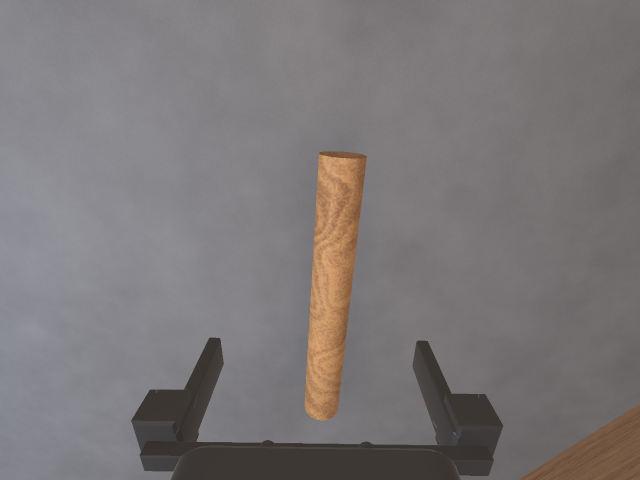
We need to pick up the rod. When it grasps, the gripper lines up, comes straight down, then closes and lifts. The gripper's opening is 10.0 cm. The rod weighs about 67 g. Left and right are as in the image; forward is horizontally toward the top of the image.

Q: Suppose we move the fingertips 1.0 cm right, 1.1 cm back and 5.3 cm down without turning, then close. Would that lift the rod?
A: Yes.

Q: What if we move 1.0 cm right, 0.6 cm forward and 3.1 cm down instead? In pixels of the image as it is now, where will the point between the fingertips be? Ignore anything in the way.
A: (335, 308)

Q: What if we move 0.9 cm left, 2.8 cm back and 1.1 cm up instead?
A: (301, 407)

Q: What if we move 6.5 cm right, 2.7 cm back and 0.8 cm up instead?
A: (439, 400)

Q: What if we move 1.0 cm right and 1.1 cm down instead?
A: (336, 337)

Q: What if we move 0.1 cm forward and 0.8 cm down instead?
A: (318, 338)

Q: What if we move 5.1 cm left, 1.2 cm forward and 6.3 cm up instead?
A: (162, 456)
